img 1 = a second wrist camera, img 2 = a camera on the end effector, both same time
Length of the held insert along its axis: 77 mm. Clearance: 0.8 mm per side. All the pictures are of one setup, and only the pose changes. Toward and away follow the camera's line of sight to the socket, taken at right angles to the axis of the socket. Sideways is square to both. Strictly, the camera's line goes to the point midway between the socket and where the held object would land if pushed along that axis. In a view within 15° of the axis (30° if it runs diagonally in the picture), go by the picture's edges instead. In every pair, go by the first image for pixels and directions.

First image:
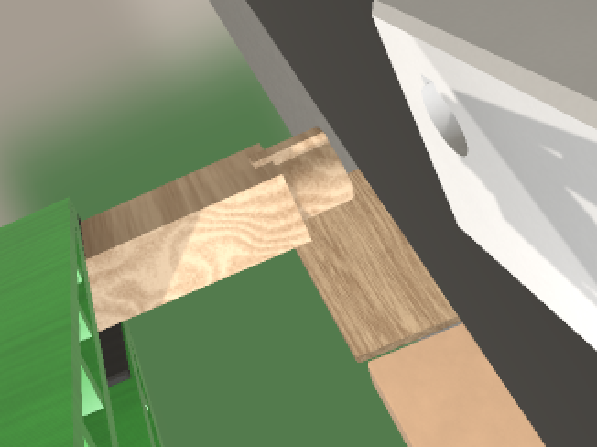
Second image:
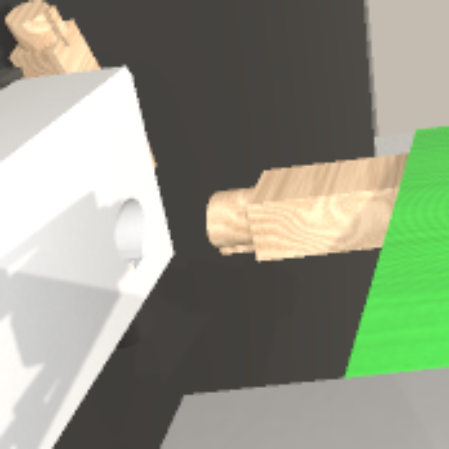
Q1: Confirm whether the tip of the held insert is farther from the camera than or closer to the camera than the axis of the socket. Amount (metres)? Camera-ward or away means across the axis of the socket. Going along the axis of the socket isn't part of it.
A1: 0.0000 m

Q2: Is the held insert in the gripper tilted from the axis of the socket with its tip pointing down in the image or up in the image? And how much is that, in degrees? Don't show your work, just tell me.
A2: 0°

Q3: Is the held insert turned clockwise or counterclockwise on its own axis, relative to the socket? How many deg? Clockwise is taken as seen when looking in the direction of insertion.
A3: 0°

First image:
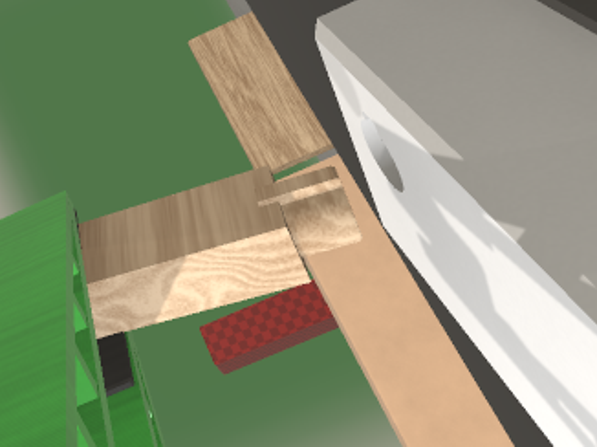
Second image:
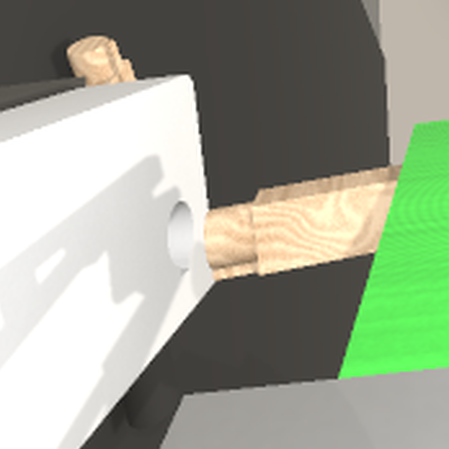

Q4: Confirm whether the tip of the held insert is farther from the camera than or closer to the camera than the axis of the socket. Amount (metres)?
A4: closer, 0.0049 m

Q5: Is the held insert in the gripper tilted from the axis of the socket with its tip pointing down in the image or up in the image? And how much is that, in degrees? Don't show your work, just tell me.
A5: down, 7°

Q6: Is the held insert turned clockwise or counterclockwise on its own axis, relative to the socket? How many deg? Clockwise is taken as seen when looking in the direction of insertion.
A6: clockwise, 3°

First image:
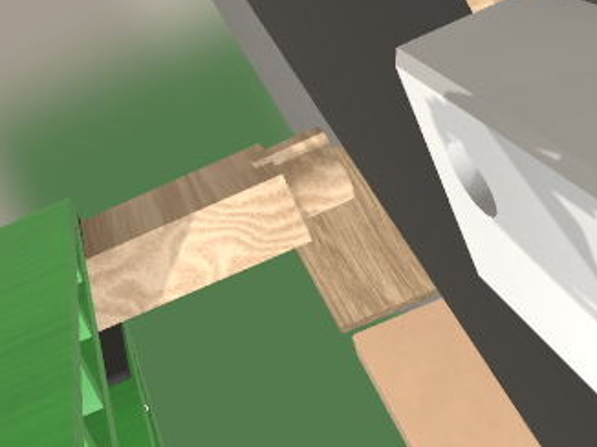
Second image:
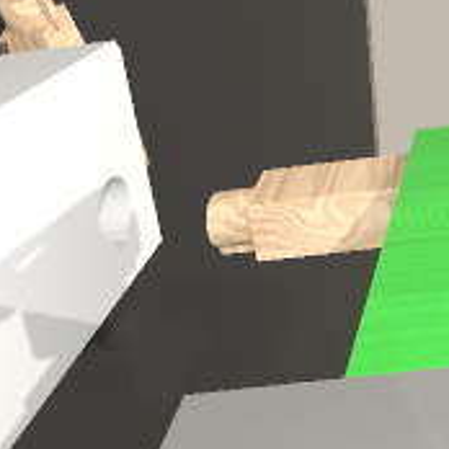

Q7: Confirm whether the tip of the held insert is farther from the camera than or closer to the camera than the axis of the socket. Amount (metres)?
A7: farther, 0.0009 m

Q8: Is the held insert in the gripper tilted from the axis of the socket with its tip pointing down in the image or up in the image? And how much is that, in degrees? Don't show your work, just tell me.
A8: 0°

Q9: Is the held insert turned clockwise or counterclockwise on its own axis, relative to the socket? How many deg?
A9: counterclockwise, 2°

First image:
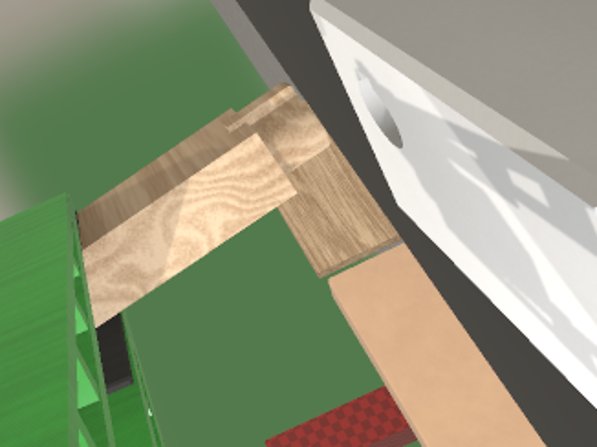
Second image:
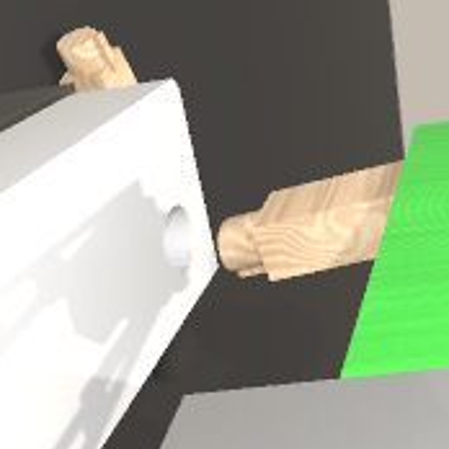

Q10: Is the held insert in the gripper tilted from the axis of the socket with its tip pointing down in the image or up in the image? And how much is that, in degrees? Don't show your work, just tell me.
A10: up, 7°

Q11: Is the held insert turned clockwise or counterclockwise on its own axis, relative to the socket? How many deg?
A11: counterclockwise, 5°

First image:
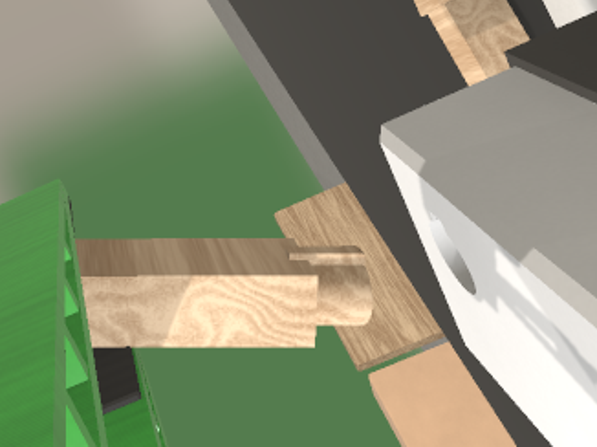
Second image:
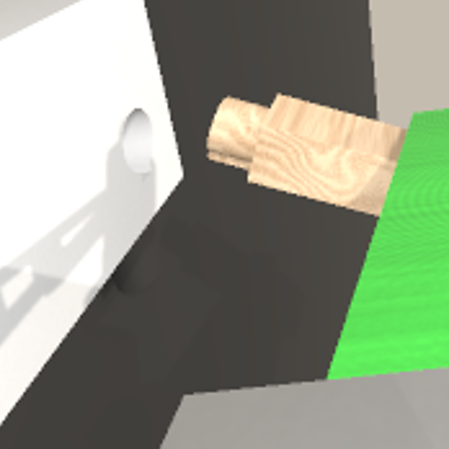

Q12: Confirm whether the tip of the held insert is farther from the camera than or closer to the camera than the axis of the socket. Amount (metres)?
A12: farther, 0.0021 m

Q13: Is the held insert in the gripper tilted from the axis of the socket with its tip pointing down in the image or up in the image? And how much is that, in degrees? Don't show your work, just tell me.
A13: down, 21°

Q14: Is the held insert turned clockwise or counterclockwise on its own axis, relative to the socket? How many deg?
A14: counterclockwise, 2°
